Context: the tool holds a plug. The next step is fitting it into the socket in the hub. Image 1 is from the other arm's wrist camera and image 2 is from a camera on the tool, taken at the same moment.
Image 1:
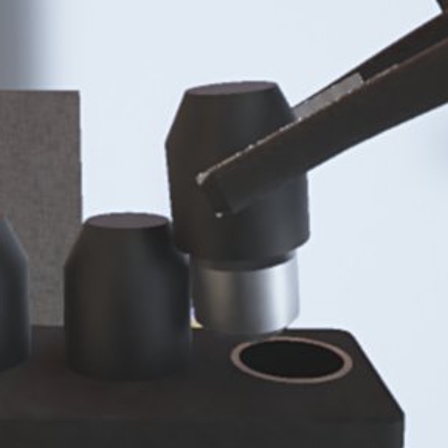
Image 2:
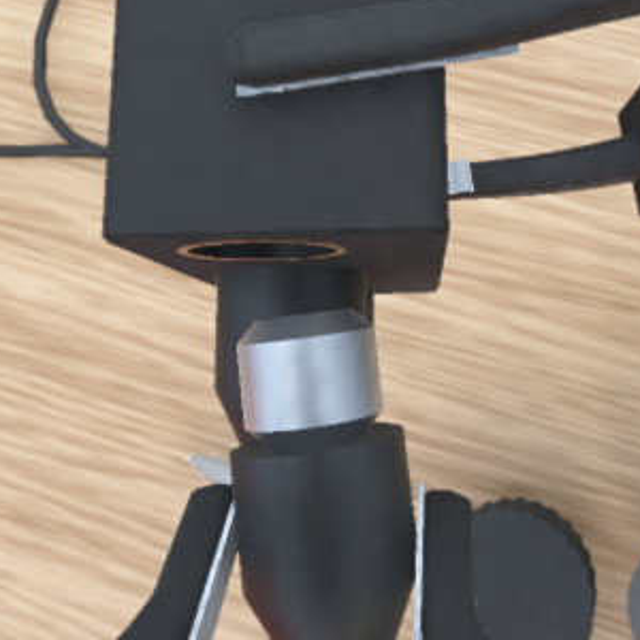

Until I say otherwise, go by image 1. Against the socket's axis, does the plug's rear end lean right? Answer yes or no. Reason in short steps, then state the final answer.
Tip at (247, 325)
30 mm back along its center line: (233, 127)
If it were straight, that would be at (250, 124)
The difference has a component of 16.1 px left
At about 7.1 px/mm, that's 16.1 / 7.1 = 2.3 mm
Its rear end leans asin(2.3 / 30) = 4° that way, so its tip points right
=> No
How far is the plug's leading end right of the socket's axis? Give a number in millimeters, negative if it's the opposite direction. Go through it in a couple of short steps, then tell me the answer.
Tip at (247, 325), socket at (290, 358)
Gap along the axis ≈ 6.5 mm
Pushed straight in, it lands at (246, 367)
Its miss has a component of 44.2 px left
Scale that way ≈ 6.62 px/mm
Offset = 44.2 / 6.62 = 6.7 mm
=> -6.7
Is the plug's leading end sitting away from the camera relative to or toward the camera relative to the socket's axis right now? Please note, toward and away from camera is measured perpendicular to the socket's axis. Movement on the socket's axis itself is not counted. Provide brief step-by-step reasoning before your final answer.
Image 1: tip at (247, 325), socket at (290, 358)
Image 2: tip at (303, 314), socket at (263, 251)
Let g be the gap along the axis, d the offset away from image 1's camera, and s the offset to the right in image 1
s ≈ -6.7 mm
In image 1 it looks 4.3 mm out along the axis: 0.93 g + 0.36 d + 0.01 s = 4.3
In image 2 it looks 4.8 mm across the axis (right is positive): -1.0 d - 0.03 s = 4.8
Solving: g = 6.5 mm, d = -4.6 mm
=> Toward
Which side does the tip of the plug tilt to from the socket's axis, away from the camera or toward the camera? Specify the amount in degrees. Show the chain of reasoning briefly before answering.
If it were straight, the plug would be seen about 71° from end-on
It's seen about 64° from end-on
Its rear end leans 71 - 64 = 7° toward the camera, so its tip points away from the camera
=> Away, 7 degrees
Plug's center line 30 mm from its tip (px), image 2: (333, 588)
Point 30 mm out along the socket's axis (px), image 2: (257, 544)
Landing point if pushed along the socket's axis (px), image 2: (304, 257)
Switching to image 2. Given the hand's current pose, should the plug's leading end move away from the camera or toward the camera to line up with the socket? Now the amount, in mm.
Toward, 6.6 mm
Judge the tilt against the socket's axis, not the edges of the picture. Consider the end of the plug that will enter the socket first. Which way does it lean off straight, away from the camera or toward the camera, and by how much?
Toward the camera, 4°
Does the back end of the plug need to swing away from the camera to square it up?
No
